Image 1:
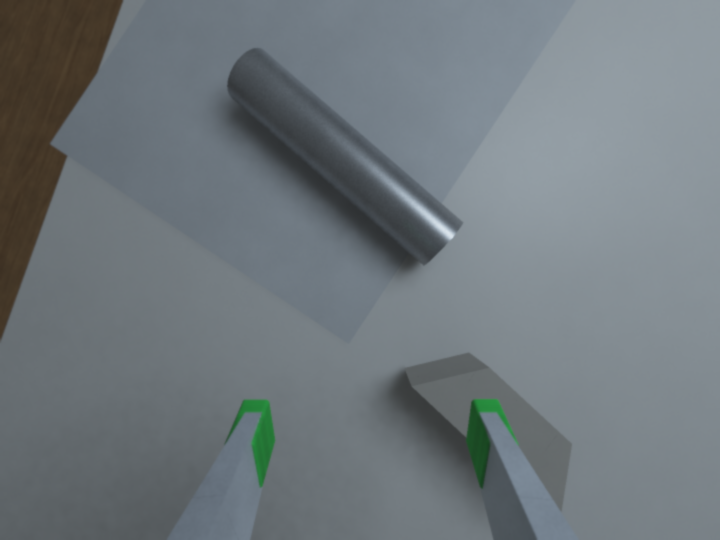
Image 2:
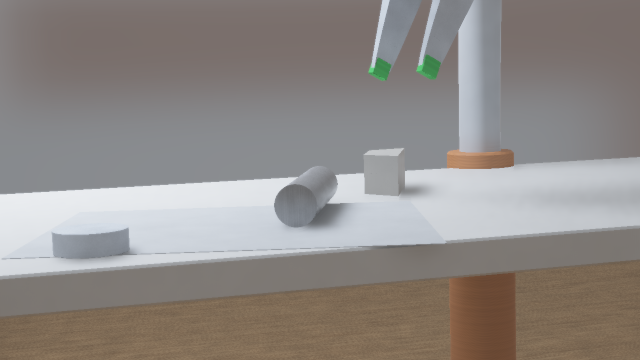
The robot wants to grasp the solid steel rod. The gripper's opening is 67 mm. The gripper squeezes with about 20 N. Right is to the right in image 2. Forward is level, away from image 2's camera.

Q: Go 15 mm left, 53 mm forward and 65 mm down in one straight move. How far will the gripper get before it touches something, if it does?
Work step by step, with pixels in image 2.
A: Path of the gripper's tip: (400, 76) to (383, 138)
Height above the table: 124 mm to 59 mm
Nothing is in the way.
Answer: All the way
